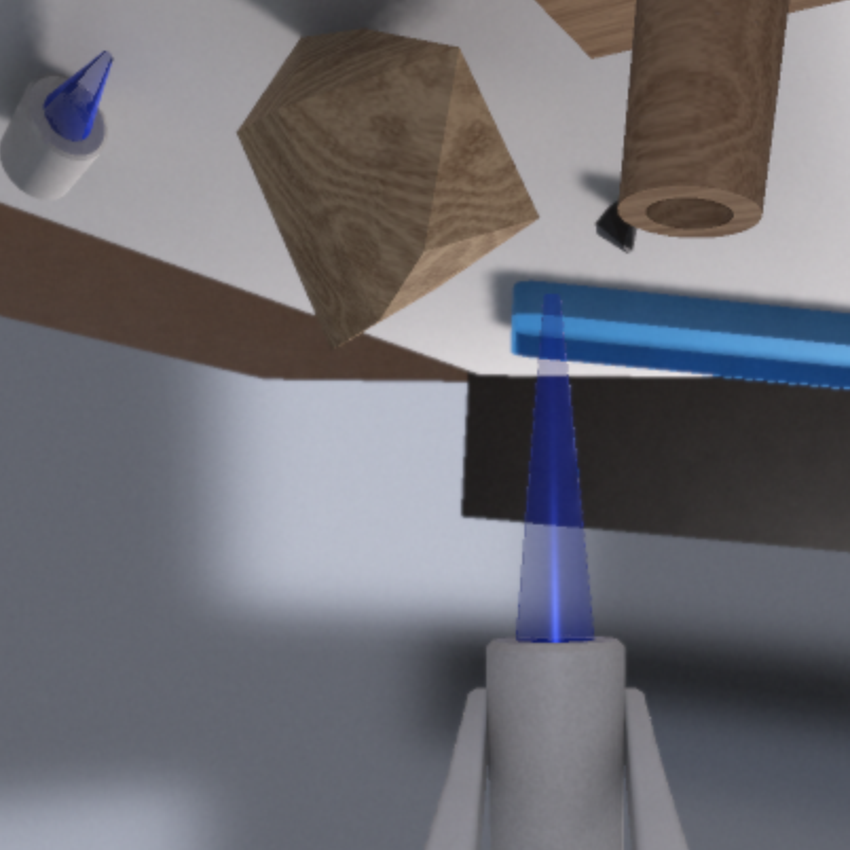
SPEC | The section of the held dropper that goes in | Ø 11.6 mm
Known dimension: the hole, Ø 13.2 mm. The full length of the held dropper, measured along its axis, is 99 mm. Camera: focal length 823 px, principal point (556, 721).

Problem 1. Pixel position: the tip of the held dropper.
(551, 296)
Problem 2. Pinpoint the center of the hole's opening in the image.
(689, 214)
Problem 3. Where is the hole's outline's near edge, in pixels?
(694, 197)
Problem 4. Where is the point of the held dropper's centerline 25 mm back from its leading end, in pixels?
(553, 484)
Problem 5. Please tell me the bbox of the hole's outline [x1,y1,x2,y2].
[645, 197, 733, 229]
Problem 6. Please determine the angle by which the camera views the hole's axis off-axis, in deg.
72
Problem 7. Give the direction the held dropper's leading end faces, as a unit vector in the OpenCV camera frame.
[-0.01, -0.99, -0.16]
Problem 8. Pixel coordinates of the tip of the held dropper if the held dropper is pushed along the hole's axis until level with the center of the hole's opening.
(561, 159)
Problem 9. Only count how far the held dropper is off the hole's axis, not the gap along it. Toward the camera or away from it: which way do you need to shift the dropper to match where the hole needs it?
Away
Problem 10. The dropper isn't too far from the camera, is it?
No, it isn't.
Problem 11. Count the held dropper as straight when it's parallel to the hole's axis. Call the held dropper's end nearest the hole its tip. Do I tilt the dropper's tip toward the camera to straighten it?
Yes.
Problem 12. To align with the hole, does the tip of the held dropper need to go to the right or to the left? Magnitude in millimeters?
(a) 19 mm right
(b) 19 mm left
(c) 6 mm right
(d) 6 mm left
a
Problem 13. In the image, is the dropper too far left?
Yes
